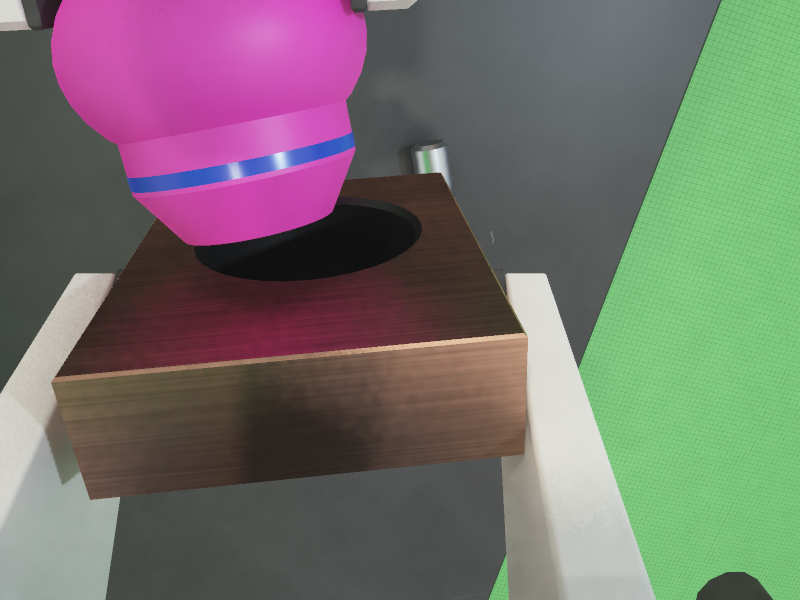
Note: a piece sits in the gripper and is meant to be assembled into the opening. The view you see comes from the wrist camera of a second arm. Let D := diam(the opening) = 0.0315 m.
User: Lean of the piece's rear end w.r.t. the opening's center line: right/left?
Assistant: Left
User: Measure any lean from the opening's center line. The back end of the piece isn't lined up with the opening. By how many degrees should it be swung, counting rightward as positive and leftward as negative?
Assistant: +5.5°
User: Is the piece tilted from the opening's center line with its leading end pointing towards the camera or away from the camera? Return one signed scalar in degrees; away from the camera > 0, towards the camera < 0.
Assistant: -10.1
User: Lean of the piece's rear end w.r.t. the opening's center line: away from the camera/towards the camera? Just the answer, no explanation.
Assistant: Away
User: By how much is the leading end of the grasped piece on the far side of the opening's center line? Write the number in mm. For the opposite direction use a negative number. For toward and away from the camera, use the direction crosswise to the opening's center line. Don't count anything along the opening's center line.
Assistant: -7.2
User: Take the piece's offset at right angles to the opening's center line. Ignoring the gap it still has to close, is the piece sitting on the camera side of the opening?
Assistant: Yes
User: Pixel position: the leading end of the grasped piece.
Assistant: [259, 224]
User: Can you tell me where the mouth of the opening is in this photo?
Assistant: [309, 233]
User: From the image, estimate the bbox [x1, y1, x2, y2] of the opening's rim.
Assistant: [201, 199, 415, 277]
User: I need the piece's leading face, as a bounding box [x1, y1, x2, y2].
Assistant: [185, 205, 332, 245]
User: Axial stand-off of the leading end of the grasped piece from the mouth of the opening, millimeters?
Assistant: 4.8 mm
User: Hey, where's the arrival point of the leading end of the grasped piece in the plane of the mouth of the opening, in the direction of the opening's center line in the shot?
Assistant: [265, 257]
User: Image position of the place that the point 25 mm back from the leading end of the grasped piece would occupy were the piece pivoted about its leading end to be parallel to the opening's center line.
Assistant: [229, 26]
